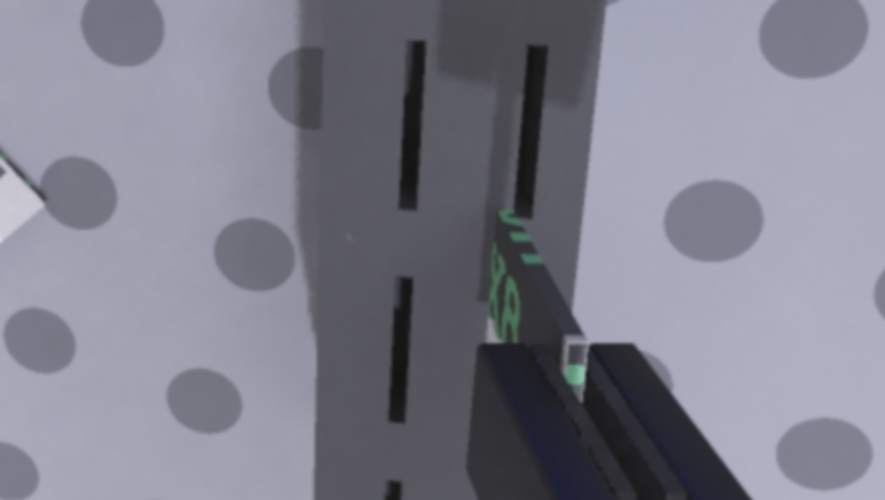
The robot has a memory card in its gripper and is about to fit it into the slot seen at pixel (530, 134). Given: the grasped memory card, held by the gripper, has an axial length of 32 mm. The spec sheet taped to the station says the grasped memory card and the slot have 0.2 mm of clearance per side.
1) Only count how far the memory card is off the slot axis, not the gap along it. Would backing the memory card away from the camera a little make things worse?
Yes

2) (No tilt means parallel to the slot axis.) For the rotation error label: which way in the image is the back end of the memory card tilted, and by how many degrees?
Right, 8.1°

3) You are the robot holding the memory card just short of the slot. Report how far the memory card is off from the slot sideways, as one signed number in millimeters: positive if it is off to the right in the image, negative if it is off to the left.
-8.0 mm

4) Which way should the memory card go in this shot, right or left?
It should go right.

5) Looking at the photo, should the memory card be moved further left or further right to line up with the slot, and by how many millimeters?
Further right, 8.0 mm
